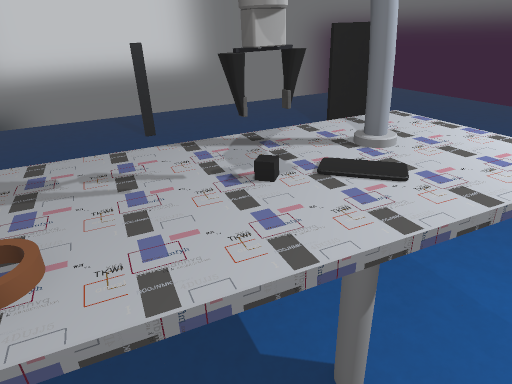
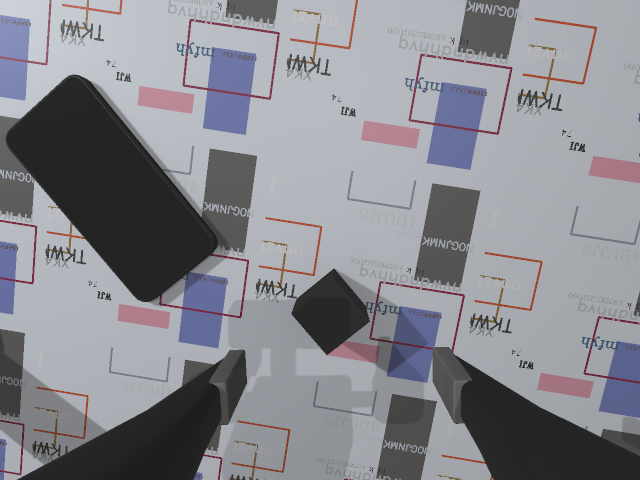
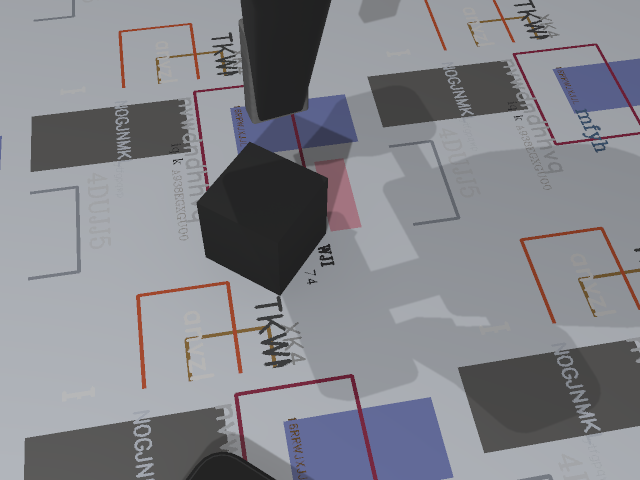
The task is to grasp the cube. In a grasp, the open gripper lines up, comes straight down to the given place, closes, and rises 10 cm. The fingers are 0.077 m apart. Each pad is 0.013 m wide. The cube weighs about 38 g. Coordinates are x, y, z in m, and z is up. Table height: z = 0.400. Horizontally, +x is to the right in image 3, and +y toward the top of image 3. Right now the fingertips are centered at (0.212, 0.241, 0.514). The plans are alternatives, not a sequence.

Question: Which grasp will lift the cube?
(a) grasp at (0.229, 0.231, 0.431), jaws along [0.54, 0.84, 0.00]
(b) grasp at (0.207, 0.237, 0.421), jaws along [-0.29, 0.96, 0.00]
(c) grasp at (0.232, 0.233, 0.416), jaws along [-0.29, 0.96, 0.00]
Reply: (a)
